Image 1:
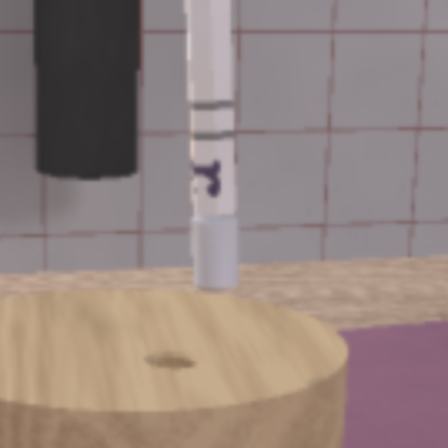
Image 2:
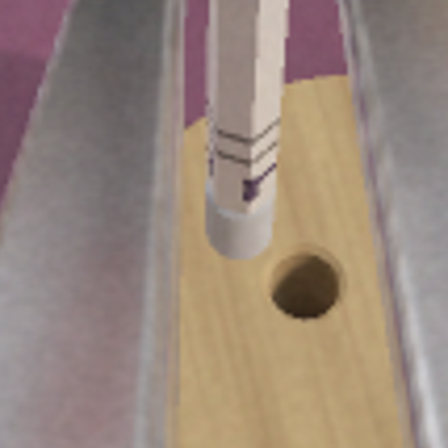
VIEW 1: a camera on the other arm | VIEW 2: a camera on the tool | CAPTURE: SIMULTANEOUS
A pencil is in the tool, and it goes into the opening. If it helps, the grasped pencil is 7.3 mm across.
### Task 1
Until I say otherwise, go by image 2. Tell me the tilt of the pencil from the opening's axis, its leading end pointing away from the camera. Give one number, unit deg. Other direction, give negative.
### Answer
+3.9

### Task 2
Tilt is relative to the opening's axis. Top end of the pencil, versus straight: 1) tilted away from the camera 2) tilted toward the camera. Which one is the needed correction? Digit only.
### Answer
1

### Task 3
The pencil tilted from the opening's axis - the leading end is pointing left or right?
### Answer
left

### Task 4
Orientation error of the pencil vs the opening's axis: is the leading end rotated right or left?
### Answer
left
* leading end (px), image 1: (217,289)
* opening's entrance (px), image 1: (173,359)
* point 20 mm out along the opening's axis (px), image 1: (175,239)
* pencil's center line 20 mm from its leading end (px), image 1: (213,163)
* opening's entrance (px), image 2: (303,282)
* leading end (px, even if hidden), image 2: (238,232)
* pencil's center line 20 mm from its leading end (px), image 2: (241,150)
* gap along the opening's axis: 12.1 mm
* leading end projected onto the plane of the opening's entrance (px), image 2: (243,282)
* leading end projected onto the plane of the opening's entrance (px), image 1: (215,362)

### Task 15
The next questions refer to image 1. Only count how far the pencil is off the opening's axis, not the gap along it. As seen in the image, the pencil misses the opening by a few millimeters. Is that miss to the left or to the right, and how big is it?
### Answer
To the right, 6.8 mm

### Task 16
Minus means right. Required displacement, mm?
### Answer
6.8 mm

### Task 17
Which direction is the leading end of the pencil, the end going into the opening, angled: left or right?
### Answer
right

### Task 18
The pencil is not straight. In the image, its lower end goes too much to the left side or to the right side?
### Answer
right
